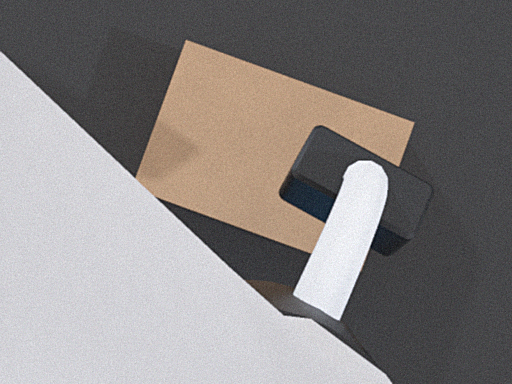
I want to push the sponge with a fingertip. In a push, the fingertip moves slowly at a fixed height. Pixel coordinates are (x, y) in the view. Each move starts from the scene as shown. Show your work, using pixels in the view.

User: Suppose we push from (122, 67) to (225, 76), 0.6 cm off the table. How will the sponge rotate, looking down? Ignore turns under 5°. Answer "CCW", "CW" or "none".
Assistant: Center of mass: (272, 157)
Looking along the push, its line passes 3.8 cm left of the center of mass.
Pushing on the left turns it clockwise.
Answer: CW

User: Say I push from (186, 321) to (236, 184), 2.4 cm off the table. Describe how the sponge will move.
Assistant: Center of mass: (272, 157)
Looking along the push, its line passes 1.1 cm left of the center of mass.
Pushing on the left turns it clockwise.
Answer: It slides, and turns clockwise by about 10° (seen from above).

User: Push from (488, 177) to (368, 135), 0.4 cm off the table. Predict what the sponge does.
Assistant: Center of mass: (272, 157)
Looking along the push, its line passes 2.6 cm right of the center of mass.
Pushing on the right turns it counterclockwise.
Answer: It slides, and turns counterclockwise by about 10° (seen from above).

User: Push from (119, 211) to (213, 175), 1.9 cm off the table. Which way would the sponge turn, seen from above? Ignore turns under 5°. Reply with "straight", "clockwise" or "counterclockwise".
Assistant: Center of mass: (272, 157)
Looking along the push, its line passes 0.2 cm left of the center of mass.
The fingertip meets that side 49° from head-on, so it slides along it, and the force ends up left of the center of mass.
That turns it clockwise.
Answer: clockwise

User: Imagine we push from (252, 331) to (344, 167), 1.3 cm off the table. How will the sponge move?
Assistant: Center of mass: (272, 157)
Looking along the push, its line passes 3.2 cm right of the center of mass.
Pushing on the right turns it counterclockwise.
Answer: It slides, and turns counterclockwise by about 40° (seen from above).
